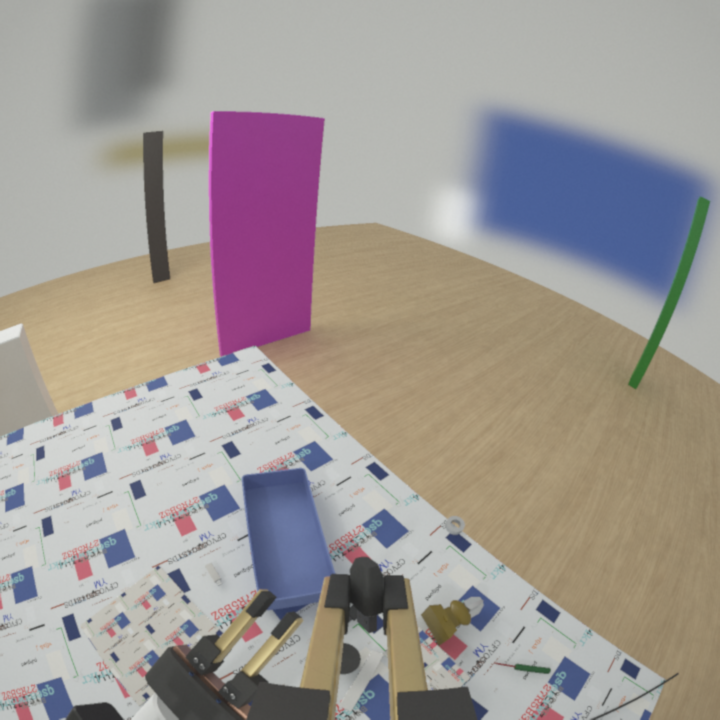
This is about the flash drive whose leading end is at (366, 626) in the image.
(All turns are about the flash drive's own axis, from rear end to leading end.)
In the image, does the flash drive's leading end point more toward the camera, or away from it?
away
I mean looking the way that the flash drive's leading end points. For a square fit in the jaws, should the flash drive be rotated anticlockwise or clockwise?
clockwise
